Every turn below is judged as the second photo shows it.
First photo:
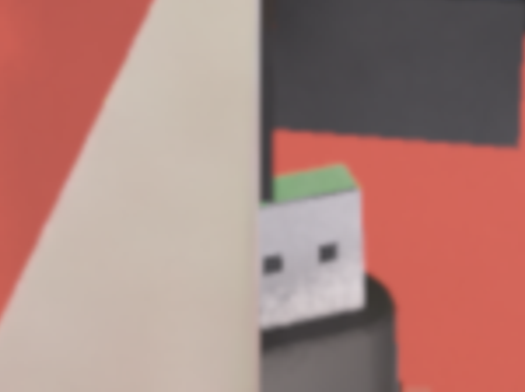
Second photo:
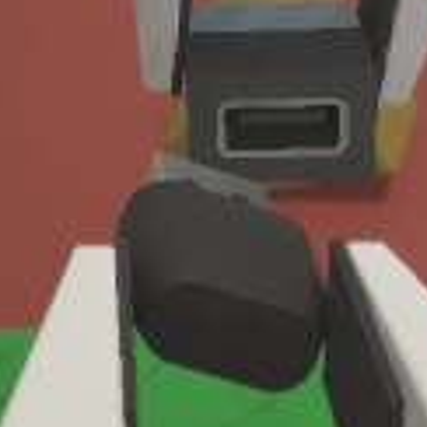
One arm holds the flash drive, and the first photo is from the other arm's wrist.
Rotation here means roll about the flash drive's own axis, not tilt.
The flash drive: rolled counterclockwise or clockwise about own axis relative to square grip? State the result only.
clockwise
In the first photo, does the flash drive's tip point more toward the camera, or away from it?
toward
